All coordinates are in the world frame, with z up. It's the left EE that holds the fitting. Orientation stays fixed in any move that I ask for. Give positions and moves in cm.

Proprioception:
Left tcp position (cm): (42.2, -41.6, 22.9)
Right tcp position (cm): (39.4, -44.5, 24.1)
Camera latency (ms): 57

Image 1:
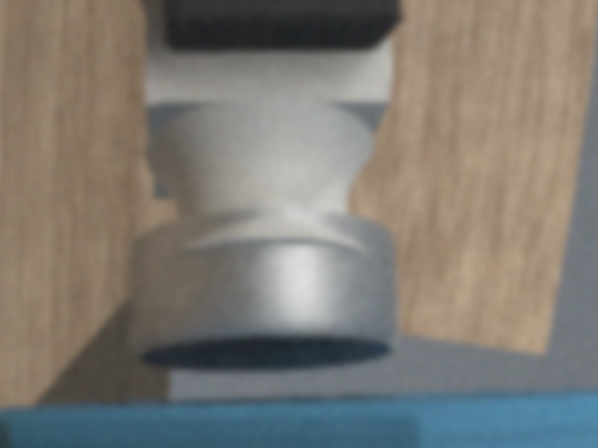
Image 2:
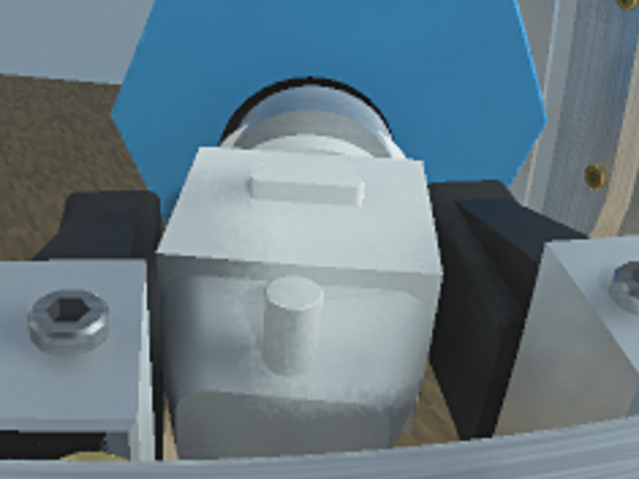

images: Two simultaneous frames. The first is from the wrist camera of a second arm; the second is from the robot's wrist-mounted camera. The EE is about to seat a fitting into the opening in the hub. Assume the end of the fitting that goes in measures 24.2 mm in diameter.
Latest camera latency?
57 ms
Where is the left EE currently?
(42.2, -41.6, 22.9)
